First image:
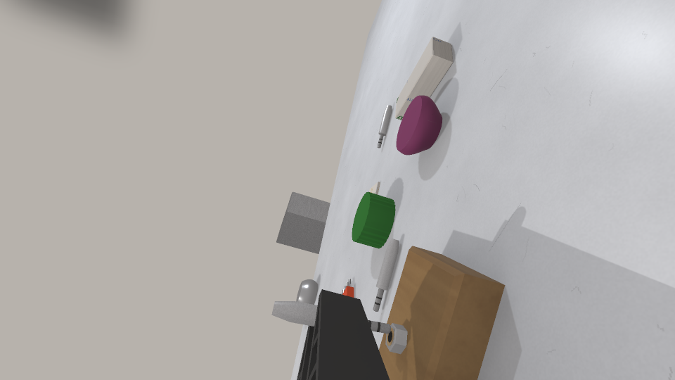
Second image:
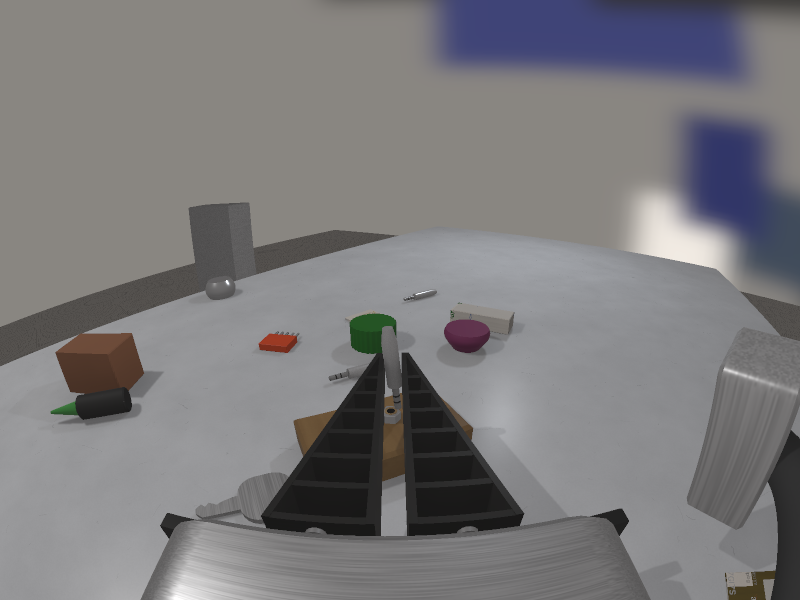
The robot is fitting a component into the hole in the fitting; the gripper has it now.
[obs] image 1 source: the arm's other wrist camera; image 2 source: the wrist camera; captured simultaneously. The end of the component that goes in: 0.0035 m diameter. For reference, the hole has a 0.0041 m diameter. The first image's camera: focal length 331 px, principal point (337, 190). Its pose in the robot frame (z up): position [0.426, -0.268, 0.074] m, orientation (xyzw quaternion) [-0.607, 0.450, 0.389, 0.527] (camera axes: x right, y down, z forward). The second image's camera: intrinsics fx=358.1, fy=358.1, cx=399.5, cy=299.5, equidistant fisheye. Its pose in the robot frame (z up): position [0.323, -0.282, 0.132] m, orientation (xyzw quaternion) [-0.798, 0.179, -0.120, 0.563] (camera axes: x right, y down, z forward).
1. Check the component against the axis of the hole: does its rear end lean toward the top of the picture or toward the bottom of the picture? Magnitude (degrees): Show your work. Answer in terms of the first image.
Tip at (389, 329)
30 mm back along its center line: (311, 315)
If it were straight, that would be at (313, 309)
The difference has a component of 5.3 px toward the bottom of the picture
At about 2.94 px/mm, that's 5.3 / 2.94 = 1.8 mm
Its rear end leans asin(1.8 / 30) = 3° that way, so its tip points toward the top of the picture
=> Down, 3 degrees
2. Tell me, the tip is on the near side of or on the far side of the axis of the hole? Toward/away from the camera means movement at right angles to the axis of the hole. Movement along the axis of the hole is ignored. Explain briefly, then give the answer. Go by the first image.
The first image: tip at (389, 329), hole at (390, 336)
The second image: tip at (398, 408), hole at (390, 410)
Let g be the gap along the axis, d the offset away from the first image's camera, and s the offset downward in the first image
s ≈ -2.6 mm
In the first image it looks 0.5 mm out along the axis: 0.93 g + 0.38 d = 0.5
In the second image it looks 3.6 mm across the axis (right is positive): -0.69 d - 0.72 s = 3.6
Solving: g = 1.6 mm, d = -2.5 mm
=> Near side
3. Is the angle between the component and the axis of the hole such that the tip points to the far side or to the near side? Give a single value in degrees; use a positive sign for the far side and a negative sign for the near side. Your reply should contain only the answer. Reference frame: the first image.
-4
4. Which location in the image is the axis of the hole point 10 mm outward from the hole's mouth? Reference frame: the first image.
(365, 330)
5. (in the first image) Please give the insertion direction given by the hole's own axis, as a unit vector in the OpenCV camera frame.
[0.95, 0.29, 0.14]
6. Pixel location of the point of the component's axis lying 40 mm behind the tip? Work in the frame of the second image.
(388, 336)
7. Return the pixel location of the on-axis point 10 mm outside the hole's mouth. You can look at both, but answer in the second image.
(390, 394)
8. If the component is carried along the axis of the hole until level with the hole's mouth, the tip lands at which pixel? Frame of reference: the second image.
(398, 410)
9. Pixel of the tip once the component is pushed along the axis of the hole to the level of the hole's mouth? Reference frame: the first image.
(393, 330)
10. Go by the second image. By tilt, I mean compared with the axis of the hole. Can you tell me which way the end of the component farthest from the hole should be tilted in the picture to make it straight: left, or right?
Right
